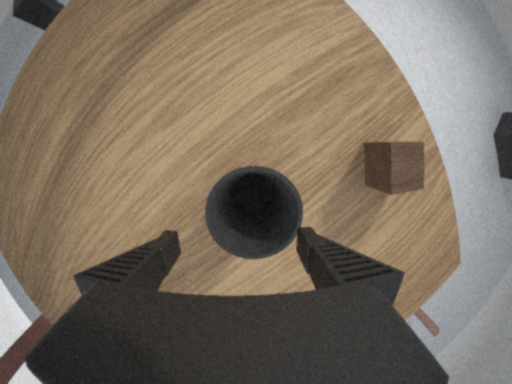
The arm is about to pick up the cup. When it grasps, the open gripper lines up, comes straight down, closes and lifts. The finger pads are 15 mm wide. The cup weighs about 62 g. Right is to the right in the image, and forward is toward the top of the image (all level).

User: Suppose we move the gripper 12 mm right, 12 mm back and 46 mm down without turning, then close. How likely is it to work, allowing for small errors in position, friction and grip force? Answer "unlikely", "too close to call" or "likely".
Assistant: too close to call
